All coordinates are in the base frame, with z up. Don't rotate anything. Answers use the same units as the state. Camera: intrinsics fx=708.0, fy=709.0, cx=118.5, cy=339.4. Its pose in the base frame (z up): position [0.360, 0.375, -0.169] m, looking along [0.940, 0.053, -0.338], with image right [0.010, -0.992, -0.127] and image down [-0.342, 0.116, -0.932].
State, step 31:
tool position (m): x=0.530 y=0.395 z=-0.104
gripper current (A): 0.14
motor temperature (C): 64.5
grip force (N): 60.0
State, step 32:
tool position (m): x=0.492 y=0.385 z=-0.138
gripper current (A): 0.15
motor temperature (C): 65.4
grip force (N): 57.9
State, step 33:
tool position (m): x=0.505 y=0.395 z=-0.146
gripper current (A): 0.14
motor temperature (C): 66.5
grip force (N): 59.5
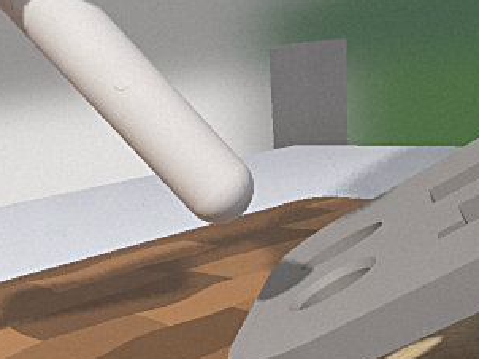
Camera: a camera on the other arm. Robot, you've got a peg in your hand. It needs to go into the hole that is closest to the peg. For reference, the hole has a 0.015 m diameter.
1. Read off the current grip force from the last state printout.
59.5 N
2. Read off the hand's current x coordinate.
0.505 m
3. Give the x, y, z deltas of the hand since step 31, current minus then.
x=-0.025 y=0.000 z=-0.042
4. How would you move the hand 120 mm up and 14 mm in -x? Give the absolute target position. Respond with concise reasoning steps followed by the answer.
Now at x=0.505 y=0.395 z=-0.146
Move by x=-0.014 y=0.000 z=0.120
x: 0.505 - 0.014 = 0.491
y: 0.395 + 0.000 = 0.395
z: -0.146 + 0.120 = -0.026
Answer: x=0.491 y=0.395 z=-0.026
